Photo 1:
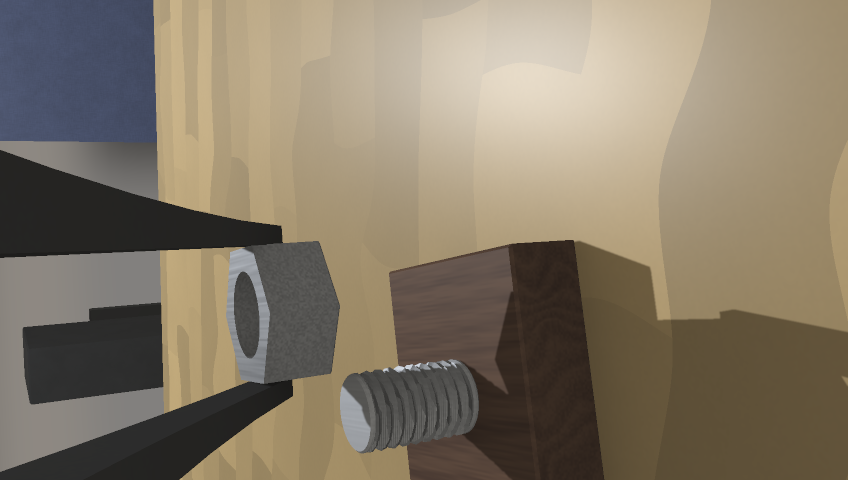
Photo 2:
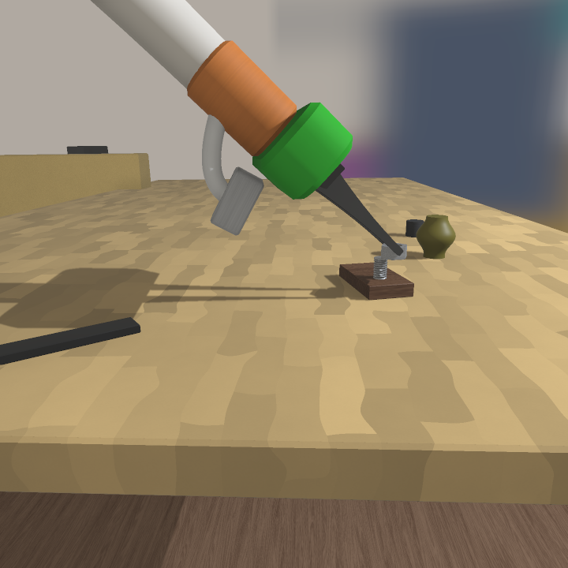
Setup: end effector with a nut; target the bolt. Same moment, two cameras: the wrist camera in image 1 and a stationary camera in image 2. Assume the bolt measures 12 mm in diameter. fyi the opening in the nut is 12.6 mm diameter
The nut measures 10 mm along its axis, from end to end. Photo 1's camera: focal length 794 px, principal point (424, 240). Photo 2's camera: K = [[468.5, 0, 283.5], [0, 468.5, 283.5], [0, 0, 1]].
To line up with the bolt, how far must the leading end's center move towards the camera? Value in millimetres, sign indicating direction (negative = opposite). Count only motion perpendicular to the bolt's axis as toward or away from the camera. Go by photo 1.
+3.5
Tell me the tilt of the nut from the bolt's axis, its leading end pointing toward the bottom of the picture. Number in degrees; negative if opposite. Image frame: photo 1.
-1
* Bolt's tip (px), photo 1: (354, 413)
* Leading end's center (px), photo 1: (312, 307)
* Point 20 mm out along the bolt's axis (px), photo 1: (218, 436)
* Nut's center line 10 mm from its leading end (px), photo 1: (247, 314)
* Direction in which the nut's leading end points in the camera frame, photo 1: [0.87, -0.06, 0.49]
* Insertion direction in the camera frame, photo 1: [0.87, -0.05, 0.49]
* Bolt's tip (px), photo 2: (380, 257)
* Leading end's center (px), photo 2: (393, 257)
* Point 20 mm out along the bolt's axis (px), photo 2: (381, 234)
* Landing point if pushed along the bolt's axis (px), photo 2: (393, 261)
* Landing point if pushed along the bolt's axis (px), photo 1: (333, 305)
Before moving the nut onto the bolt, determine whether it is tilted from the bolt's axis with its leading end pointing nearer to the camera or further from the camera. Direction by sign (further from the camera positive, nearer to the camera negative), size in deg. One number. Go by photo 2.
-1
